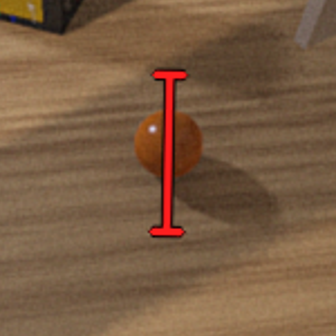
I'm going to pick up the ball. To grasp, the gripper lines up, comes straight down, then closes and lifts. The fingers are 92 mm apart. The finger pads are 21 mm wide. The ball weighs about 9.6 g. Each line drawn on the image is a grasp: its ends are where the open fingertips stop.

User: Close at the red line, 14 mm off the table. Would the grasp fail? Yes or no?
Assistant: No
